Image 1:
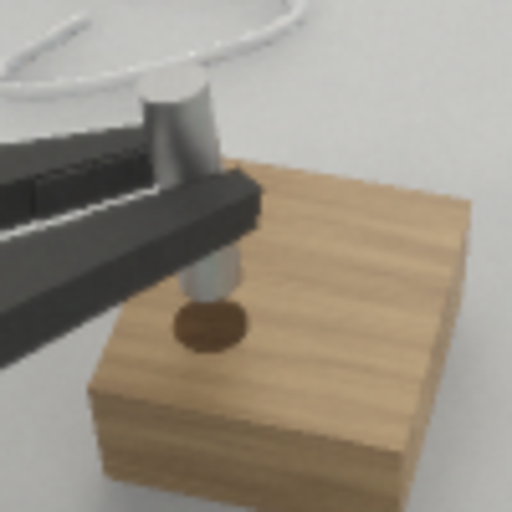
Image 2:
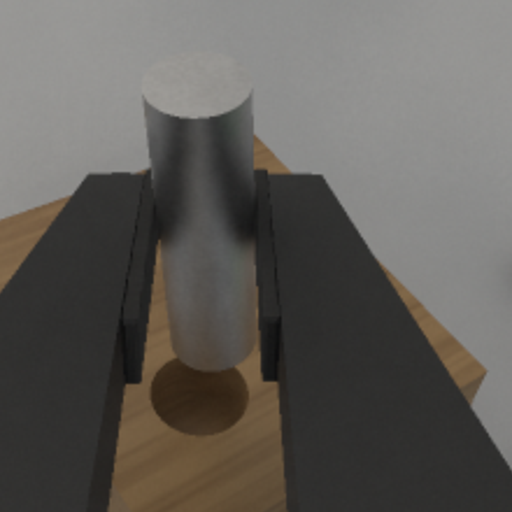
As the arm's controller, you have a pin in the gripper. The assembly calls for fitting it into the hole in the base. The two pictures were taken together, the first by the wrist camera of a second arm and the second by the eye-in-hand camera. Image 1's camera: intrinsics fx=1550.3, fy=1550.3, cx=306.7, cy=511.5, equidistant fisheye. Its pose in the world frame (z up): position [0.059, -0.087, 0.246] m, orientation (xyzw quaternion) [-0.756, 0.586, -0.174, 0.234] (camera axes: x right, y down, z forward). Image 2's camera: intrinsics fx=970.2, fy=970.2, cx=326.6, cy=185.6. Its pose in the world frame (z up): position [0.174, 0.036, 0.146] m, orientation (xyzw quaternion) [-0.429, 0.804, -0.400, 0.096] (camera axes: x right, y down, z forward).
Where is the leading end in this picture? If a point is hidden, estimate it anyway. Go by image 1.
(211, 279)

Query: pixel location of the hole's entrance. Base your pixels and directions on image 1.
(210, 324)

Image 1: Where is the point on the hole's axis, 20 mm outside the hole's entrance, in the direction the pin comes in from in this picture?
(203, 250)

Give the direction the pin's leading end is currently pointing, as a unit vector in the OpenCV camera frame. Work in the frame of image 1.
[0.11, 0.65, 0.75]

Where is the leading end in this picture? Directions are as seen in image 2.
(213, 336)

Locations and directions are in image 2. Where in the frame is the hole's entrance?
(199, 393)

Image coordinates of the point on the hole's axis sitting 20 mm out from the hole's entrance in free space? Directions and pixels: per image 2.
(215, 303)

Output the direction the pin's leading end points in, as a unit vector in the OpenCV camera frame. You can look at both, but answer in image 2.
[-0.04, 0.73, 0.68]

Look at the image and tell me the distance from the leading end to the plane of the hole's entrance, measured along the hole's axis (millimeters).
12.4 mm

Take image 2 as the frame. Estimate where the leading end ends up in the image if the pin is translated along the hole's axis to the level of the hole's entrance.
(204, 389)

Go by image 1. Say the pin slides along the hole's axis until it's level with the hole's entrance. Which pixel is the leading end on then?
(215, 324)

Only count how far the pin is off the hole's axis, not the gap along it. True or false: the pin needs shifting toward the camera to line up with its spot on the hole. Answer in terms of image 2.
True

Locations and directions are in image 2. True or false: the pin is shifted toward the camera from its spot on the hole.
False

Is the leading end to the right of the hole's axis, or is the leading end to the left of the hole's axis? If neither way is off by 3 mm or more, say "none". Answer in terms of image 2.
none

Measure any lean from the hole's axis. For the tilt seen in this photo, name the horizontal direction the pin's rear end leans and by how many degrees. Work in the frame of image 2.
Left, 9°

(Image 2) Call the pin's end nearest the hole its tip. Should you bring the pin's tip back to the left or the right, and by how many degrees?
The left, 9°

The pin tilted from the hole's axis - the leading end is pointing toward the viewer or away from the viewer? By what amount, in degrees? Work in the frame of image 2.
away, 1°
